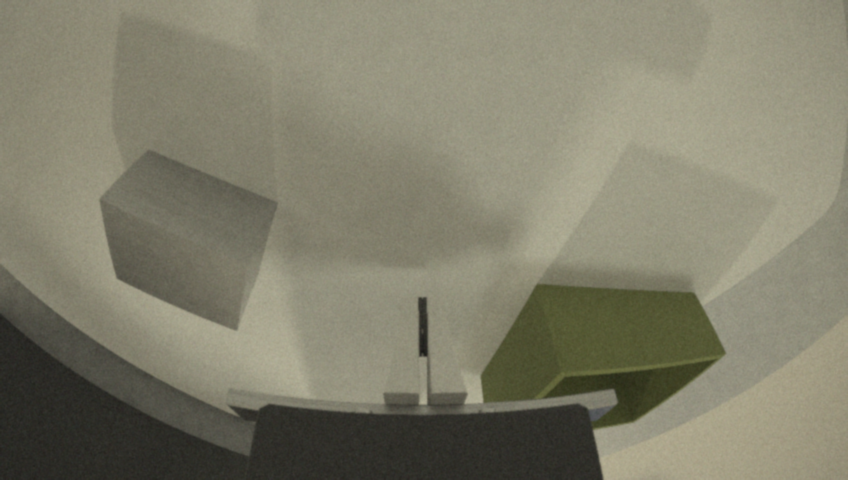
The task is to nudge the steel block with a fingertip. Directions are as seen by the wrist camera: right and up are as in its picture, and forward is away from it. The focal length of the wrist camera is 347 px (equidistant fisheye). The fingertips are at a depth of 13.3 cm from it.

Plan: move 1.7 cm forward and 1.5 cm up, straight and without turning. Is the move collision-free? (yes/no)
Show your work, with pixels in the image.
Path of the gripper's tip: (422, 300) to (421, 259)
Height above the table: 1.5 cm to -0.8 cm
After 1.5 cm, a finger hits the table at (423, 268).
Answer: no
